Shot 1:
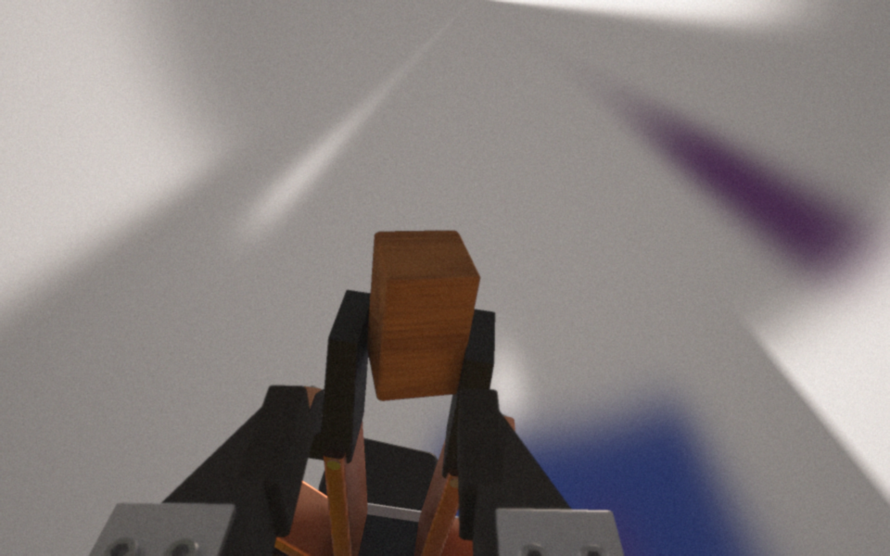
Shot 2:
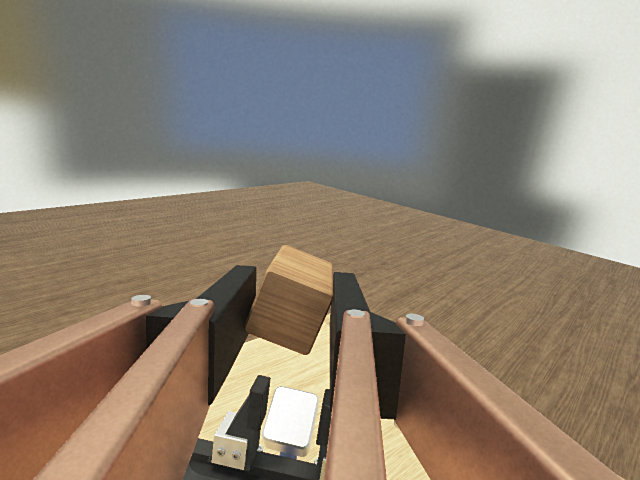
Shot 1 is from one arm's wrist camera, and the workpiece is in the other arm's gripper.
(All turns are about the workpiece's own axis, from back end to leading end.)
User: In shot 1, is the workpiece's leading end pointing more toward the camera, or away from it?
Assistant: toward

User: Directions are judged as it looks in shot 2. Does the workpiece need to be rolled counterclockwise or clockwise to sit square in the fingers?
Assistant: counterclockwise
